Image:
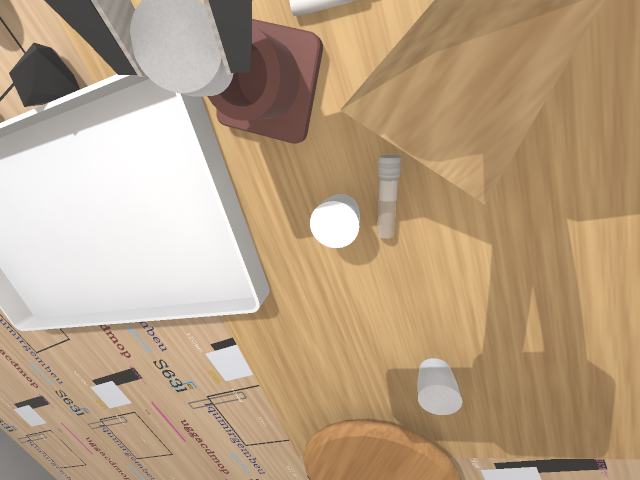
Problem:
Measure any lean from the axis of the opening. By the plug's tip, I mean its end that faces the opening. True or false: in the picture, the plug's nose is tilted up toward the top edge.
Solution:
False
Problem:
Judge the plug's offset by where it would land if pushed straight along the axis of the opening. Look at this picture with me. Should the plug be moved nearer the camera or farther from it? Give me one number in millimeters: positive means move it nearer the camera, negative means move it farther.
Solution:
+4.8 mm
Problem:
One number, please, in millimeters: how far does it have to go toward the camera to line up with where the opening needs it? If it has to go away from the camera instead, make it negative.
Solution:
+4.8 mm
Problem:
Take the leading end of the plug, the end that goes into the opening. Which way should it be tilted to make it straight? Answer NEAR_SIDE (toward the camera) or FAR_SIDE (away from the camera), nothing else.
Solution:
NEAR_SIDE
